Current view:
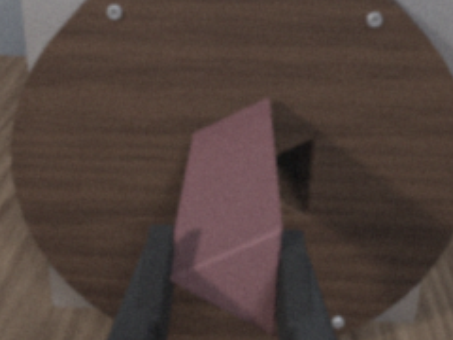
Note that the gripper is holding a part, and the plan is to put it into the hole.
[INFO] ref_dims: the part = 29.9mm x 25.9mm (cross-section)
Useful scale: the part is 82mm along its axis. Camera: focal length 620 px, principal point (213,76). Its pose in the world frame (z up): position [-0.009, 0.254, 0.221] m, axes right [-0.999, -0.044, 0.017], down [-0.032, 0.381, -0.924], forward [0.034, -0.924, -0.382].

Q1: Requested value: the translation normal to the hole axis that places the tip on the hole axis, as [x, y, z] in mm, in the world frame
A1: [-16.0, 0.0, -19.9]
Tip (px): (242,134)
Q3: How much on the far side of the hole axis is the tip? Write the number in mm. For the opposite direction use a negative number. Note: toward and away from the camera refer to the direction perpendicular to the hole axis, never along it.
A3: -21.5
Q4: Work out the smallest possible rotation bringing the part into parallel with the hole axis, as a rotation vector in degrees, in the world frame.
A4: [-3, 0, 0]
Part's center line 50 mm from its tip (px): (241,209)
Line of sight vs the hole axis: 32 degrees
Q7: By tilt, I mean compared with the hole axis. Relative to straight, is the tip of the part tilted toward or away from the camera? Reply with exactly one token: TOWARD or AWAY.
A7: AWAY
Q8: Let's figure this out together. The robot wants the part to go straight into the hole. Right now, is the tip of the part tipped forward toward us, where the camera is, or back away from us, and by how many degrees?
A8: Back away from us, 3 degrees.
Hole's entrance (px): (283,178)
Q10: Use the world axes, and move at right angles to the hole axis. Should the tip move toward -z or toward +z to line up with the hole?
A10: -z
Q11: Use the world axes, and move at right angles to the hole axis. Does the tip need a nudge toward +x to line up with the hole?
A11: No
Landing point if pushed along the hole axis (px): (242,129)
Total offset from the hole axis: 25.6 mm
